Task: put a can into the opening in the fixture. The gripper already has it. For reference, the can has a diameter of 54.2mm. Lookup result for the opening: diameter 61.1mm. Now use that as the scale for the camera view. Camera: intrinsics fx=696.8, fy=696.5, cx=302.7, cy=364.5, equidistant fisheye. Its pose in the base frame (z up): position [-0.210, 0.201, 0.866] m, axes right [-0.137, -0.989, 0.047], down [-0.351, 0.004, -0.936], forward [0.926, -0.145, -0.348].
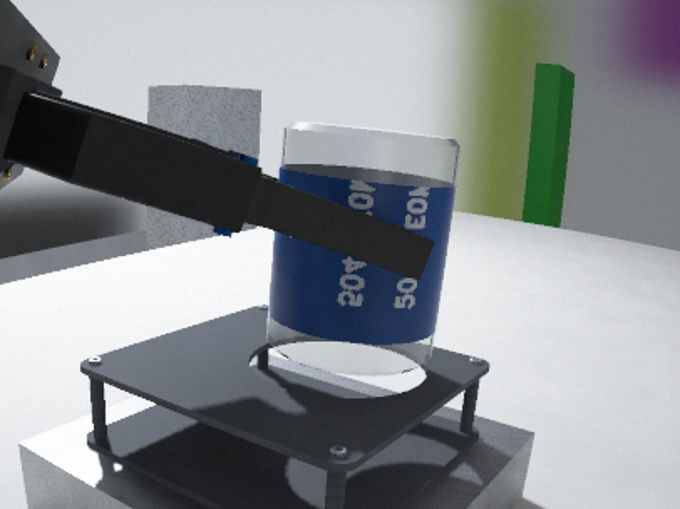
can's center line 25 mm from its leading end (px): (357, 272)

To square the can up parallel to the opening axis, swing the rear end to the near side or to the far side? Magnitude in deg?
0°

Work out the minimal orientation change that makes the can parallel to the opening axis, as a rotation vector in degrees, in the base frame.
[-2, 1, 0]
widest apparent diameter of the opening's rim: 178 px
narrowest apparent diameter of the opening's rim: 62 px

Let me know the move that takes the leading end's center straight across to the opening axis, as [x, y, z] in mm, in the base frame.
[8.7, 1.3, 0.0]
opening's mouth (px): (338, 363)

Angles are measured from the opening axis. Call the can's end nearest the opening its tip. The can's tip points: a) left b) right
a

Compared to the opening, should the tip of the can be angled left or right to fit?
Right.
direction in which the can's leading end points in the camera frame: [-0.09, 0.93, 0.35]
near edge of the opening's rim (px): (335, 397)
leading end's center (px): (348, 347)
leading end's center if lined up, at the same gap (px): (339, 338)

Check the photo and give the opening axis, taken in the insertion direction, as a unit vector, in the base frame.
[0.00, 0.00, -1.00]

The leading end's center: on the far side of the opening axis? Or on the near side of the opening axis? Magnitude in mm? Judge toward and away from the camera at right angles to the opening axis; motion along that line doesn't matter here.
8.2 mm to the near side
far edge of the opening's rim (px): (340, 335)
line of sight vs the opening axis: 70°
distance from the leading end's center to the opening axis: 8.8 mm
